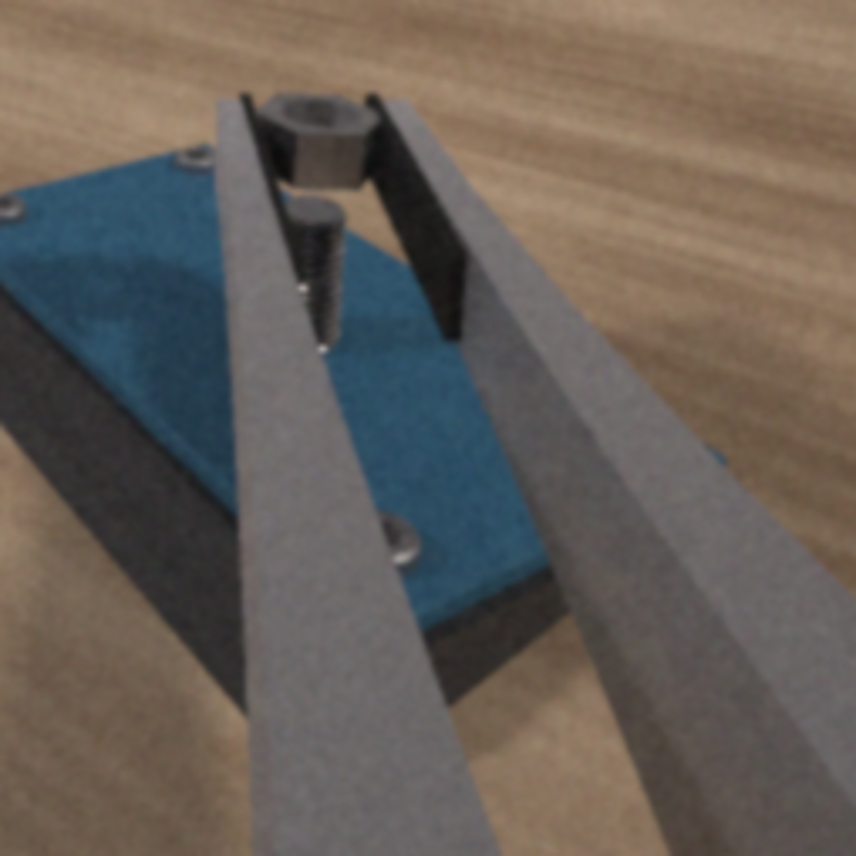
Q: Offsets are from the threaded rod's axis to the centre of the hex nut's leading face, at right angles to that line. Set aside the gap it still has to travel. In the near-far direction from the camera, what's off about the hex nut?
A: It's too near the camera.
